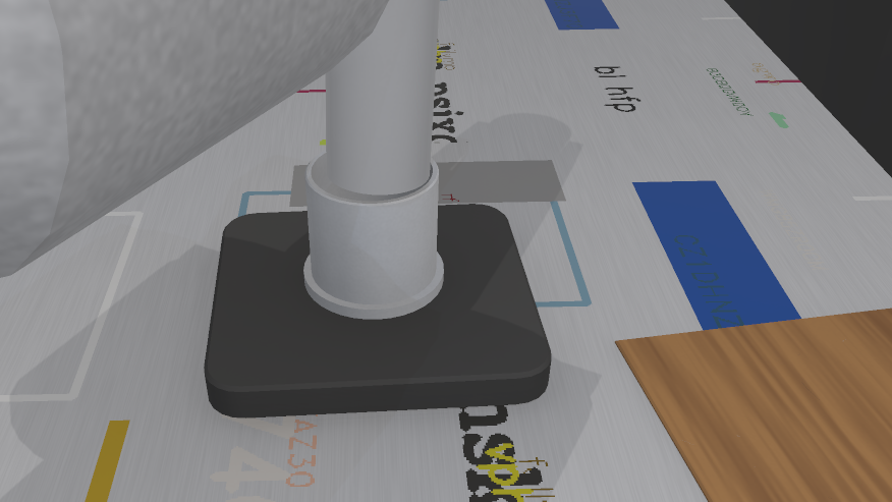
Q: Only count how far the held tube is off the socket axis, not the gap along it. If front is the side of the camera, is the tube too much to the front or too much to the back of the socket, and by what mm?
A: Too much to the front, 7.8 mm.

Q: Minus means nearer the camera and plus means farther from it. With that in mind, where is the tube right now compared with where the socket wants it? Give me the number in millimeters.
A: -7.8 mm

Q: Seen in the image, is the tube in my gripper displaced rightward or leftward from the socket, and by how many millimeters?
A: Rightward, 1.5 mm

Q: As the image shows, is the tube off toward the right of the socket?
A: Yes

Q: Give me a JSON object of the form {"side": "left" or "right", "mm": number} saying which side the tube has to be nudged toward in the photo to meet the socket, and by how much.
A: {"side": "left", "mm": 1.5}

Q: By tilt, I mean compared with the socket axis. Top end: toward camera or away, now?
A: away

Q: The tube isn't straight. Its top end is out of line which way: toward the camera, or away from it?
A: away

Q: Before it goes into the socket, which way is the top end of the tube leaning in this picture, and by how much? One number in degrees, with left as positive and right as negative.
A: -2°
